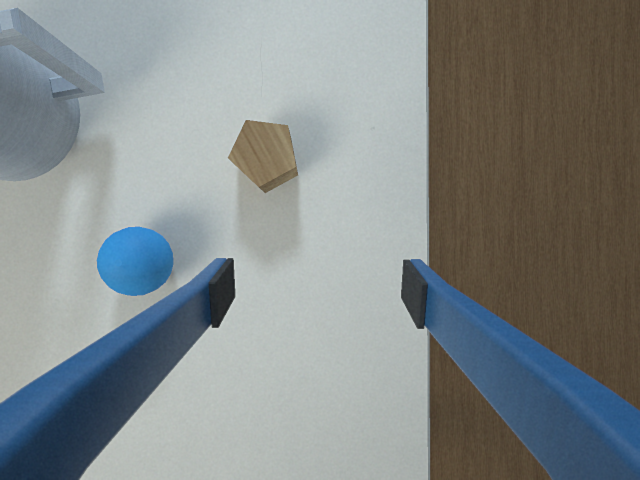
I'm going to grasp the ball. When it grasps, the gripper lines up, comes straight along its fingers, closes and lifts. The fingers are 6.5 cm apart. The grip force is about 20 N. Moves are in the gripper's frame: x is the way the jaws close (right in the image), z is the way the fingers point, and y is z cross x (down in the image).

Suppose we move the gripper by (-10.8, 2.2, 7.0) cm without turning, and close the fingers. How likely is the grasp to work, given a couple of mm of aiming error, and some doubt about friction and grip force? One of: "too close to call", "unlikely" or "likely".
too close to call
